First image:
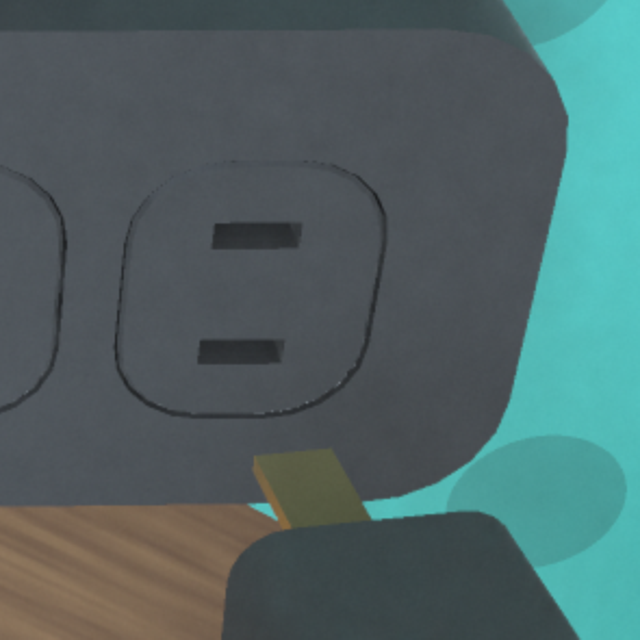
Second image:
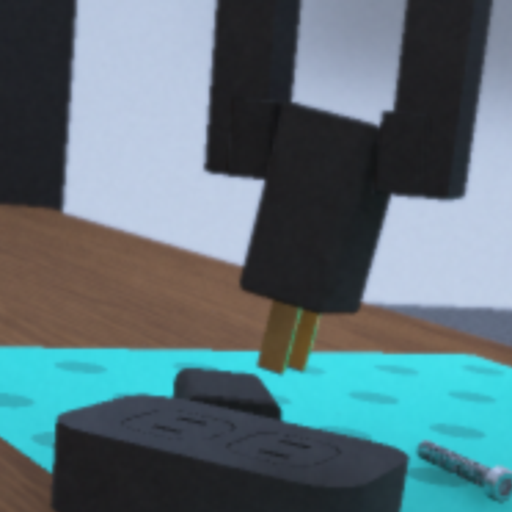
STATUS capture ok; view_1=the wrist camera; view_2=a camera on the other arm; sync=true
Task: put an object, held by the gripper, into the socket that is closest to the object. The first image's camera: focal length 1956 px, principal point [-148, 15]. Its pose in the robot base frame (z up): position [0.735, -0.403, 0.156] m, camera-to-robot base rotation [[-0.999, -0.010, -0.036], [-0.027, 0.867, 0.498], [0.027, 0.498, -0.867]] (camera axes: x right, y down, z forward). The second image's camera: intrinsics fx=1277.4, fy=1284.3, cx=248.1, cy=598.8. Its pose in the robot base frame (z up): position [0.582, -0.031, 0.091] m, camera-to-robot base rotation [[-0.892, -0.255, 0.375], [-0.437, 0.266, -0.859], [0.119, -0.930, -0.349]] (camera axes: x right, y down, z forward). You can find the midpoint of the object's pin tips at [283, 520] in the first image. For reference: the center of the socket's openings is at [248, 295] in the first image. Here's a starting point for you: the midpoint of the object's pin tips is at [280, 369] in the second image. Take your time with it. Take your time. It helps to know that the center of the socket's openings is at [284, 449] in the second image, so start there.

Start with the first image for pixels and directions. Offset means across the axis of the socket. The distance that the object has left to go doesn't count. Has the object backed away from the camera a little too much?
Yes
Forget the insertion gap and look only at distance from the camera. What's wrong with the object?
Too far from the camera.
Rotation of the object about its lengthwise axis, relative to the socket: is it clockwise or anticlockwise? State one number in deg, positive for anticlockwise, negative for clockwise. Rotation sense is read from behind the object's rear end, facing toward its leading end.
1
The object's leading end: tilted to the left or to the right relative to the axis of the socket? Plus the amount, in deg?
8° left
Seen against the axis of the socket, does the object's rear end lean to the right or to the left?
Right
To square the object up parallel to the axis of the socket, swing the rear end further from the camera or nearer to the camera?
Further
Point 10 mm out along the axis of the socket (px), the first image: [273, 370]
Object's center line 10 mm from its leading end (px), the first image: [327, 606]
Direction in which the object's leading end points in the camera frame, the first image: [-0.14, -0.43, 0.89]
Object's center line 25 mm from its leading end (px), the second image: [311, 256]
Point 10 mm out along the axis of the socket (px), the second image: [290, 406]
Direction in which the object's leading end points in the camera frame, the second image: [-0.25, 0.91, 0.32]
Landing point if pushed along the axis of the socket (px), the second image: [270, 454]
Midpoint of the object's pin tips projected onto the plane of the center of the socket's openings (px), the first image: [236, 364]
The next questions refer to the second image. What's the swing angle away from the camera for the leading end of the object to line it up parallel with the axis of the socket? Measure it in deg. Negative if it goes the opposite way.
2
